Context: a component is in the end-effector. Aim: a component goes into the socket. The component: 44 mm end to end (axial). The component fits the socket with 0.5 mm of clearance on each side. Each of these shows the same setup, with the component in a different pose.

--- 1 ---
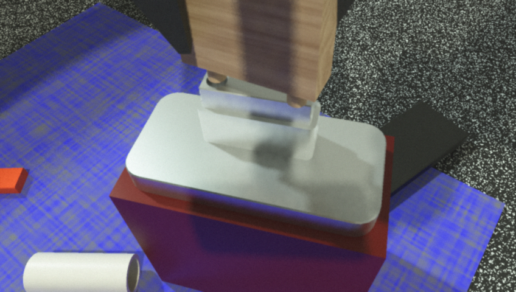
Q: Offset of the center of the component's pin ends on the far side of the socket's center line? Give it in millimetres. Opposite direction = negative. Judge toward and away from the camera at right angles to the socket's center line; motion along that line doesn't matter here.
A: -4
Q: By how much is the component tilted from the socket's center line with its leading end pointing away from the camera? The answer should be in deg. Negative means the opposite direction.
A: -2
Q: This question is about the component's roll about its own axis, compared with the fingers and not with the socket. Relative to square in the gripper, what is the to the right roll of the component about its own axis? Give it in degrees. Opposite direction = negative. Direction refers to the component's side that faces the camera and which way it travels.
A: -29
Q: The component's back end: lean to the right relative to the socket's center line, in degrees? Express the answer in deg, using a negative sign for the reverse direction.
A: -1
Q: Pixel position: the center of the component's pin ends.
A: (255, 89)

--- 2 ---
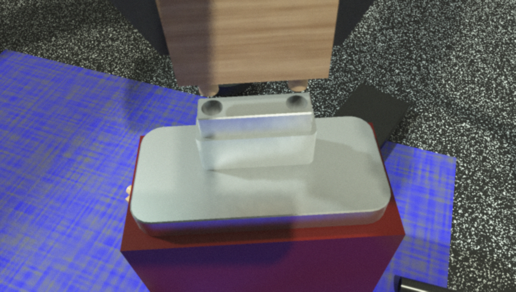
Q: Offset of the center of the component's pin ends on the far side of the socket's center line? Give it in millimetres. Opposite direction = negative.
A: 0
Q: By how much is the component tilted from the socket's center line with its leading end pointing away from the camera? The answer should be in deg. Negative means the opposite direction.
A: 0
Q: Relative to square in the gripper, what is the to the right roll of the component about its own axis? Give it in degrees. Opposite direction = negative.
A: 0
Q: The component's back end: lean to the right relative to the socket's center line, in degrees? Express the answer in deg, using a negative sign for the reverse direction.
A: 0
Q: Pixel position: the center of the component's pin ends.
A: (253, 88)

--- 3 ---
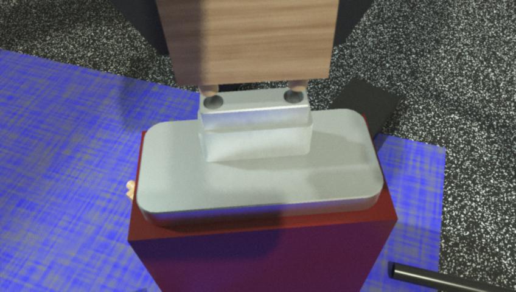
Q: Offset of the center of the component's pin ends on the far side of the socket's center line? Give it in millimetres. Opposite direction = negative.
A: -7
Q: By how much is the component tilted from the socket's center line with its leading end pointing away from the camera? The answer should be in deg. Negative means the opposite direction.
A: -1
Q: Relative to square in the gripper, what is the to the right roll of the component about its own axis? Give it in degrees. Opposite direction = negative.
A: 0
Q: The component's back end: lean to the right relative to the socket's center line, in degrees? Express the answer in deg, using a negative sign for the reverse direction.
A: 0
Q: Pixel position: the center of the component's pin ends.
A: (253, 88)

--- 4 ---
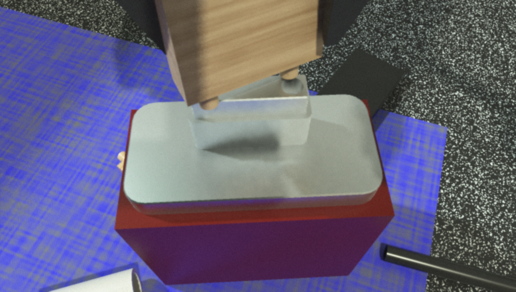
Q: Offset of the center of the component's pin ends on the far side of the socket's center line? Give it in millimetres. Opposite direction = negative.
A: -2
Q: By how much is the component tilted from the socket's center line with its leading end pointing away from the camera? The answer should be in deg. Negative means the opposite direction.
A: -7
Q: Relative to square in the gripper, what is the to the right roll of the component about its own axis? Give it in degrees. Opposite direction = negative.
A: +24
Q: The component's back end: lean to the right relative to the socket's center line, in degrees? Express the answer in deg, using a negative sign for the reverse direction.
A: -1
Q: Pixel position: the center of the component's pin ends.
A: (250, 88)

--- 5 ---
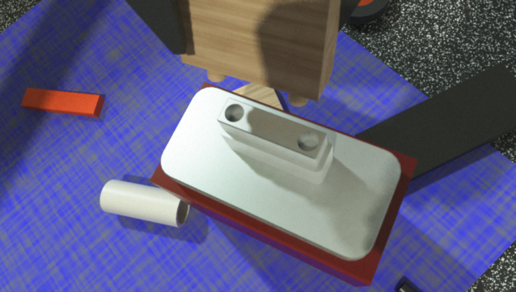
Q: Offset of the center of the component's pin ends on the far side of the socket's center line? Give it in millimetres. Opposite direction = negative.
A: +8
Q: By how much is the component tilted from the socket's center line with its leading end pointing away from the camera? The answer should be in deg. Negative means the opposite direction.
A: -16
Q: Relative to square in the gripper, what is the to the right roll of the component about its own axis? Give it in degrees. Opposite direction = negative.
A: -27
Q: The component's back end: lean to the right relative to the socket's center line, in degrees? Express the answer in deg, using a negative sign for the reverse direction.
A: +13
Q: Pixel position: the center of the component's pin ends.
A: (256, 88)

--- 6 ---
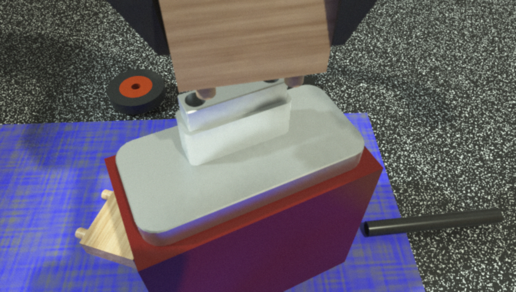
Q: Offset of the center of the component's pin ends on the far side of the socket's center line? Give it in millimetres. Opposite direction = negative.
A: -10
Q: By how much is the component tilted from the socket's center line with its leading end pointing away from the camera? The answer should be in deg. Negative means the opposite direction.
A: +3
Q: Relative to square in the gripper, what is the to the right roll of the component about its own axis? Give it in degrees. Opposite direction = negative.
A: +9
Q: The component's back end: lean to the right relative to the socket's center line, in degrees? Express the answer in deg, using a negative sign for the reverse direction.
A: 0
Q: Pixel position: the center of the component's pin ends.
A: (250, 88)

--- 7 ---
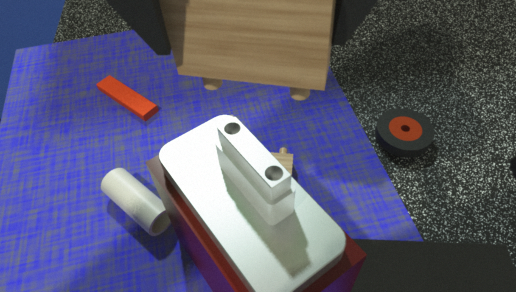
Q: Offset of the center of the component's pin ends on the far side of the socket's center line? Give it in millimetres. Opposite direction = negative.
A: -5
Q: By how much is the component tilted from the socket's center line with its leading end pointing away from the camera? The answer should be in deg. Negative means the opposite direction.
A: -2
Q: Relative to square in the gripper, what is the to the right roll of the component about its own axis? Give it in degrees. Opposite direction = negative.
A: -16
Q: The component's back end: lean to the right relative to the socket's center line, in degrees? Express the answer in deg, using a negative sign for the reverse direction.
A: -1
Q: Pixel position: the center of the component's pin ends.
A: (255, 89)
